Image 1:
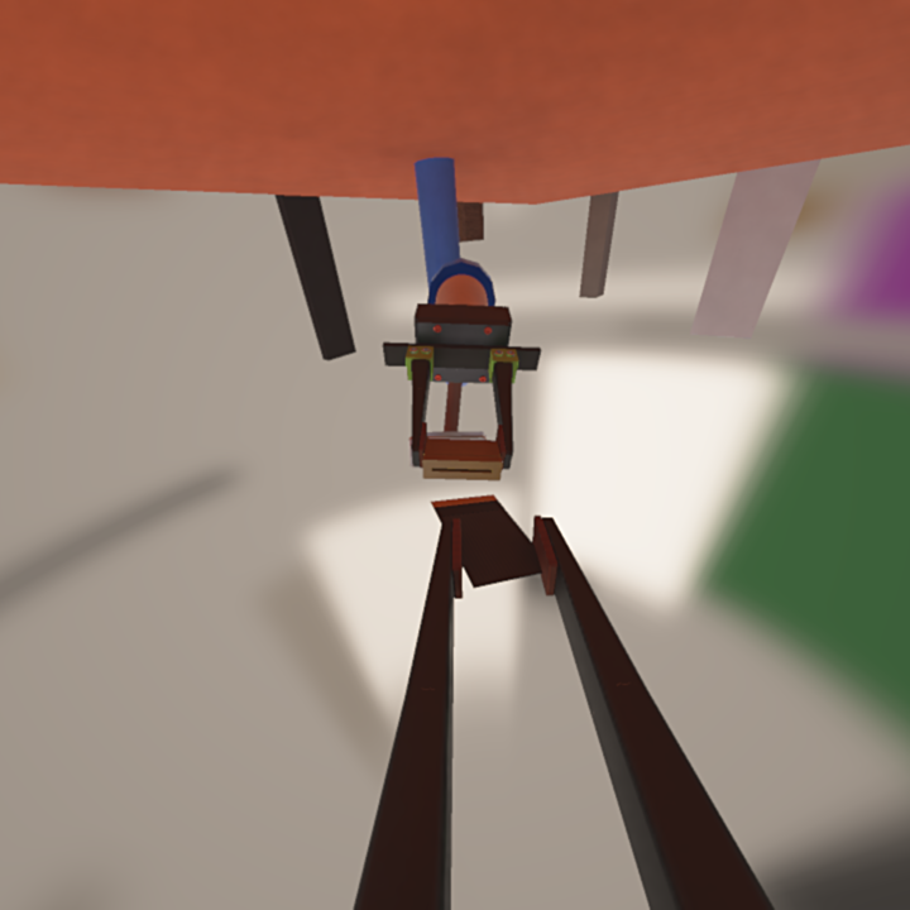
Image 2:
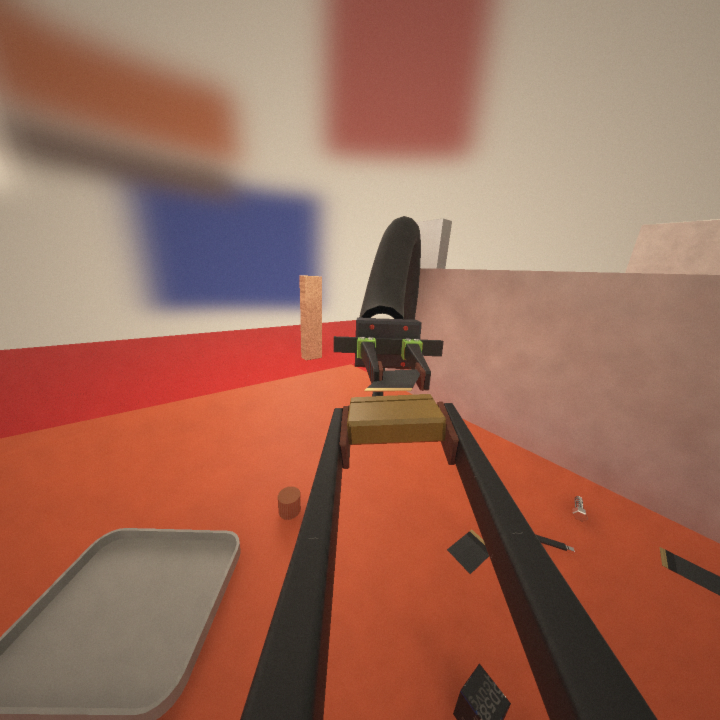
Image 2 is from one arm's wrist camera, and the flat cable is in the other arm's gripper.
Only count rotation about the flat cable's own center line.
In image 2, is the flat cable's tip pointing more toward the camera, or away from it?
Toward
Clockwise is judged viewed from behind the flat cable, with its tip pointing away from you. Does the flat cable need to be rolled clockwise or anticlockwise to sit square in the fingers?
Anticlockwise
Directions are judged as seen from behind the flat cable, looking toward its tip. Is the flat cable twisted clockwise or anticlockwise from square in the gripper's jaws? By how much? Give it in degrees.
11° clockwise
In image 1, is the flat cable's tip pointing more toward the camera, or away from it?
Away
